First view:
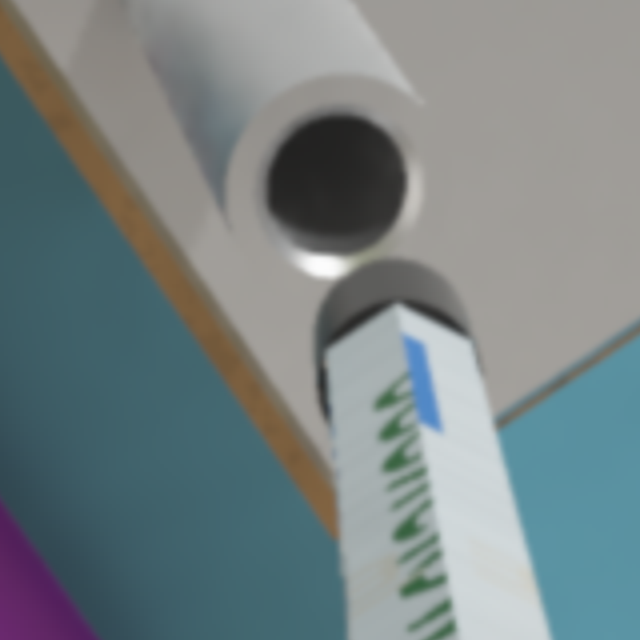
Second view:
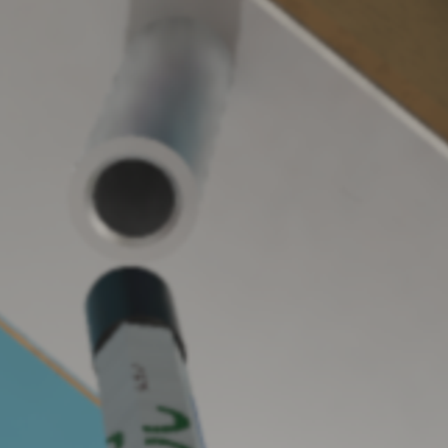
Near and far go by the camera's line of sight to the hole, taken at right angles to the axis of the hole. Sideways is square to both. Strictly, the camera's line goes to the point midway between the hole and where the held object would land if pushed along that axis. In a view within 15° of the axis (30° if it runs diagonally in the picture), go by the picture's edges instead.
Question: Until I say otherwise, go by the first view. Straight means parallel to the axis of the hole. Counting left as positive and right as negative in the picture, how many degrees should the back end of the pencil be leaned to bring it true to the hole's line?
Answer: -4°
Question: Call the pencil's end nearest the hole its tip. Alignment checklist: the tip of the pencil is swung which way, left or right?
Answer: right
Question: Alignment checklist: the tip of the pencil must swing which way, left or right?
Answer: left
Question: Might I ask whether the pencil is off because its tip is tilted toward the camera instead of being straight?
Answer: No
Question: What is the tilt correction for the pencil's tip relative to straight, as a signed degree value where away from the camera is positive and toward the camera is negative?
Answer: -11°
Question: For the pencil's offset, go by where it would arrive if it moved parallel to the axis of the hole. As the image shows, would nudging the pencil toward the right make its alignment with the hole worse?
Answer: No
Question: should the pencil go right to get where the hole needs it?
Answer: yes
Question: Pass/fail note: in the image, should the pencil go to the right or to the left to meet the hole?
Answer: To the right
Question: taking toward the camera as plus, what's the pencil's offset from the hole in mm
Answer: +2.3 mm
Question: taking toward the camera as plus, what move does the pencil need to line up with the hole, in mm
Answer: -2.3 mm
